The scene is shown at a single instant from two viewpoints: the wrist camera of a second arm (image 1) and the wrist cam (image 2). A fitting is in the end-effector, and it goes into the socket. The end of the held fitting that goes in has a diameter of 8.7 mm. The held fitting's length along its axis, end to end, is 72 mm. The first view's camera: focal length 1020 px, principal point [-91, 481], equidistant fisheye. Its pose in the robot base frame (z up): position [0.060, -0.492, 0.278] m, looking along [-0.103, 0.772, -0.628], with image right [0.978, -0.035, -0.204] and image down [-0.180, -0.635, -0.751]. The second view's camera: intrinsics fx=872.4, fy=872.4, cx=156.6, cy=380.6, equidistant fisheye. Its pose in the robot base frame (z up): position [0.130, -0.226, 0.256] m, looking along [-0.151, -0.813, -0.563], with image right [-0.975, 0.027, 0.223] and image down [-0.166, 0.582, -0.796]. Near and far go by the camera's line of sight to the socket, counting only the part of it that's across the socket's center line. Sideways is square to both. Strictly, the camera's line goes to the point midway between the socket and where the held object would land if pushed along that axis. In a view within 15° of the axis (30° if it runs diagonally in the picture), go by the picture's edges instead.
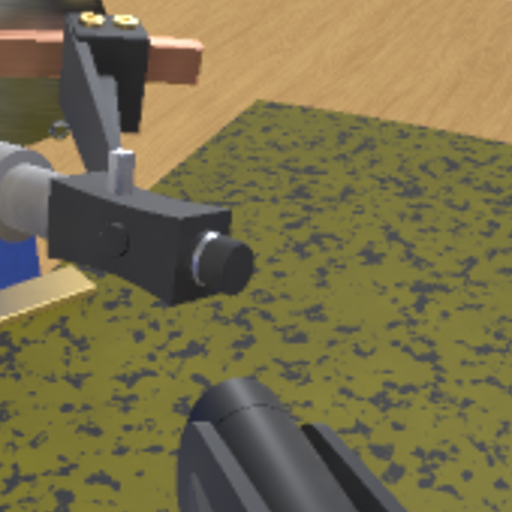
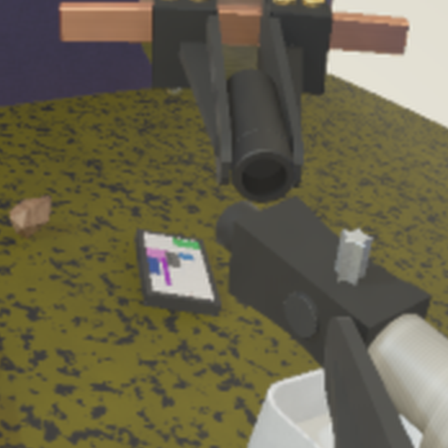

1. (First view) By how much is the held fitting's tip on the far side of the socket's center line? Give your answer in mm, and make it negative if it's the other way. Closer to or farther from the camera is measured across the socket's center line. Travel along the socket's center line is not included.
-1.9

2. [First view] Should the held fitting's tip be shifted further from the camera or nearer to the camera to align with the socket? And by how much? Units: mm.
Further, 1.9 mm

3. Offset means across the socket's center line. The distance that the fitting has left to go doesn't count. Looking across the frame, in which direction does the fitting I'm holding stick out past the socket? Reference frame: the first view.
To the right.

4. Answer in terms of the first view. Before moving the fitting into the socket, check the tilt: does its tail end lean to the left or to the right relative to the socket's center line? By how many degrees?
Left, 25°

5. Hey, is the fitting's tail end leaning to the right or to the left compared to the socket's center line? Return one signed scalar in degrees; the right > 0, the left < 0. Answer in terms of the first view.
-25
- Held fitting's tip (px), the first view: [238, 270]
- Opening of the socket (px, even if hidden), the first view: [234, 423]
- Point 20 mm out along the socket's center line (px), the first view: [196, 361]
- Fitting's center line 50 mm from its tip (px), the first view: [26, 198]
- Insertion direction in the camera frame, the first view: [0.00, 0.50, -0.87]
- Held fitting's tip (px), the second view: [234, 222]
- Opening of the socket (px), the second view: [264, 177]
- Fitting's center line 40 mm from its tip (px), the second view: [406, 361]
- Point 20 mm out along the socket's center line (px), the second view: [273, 234]
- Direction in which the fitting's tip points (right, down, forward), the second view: [-0.56, -0.59, 0.58]
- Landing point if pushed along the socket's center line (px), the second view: [224, 131]
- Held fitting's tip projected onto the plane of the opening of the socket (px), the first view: [309, 349]

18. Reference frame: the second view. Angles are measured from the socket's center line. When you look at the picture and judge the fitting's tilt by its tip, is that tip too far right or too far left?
The tip is too far left.

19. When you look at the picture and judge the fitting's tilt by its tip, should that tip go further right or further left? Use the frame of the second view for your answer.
The tip should go further right.

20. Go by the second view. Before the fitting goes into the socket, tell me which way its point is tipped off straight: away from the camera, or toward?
Toward

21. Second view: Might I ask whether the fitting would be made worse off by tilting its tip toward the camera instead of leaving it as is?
Yes
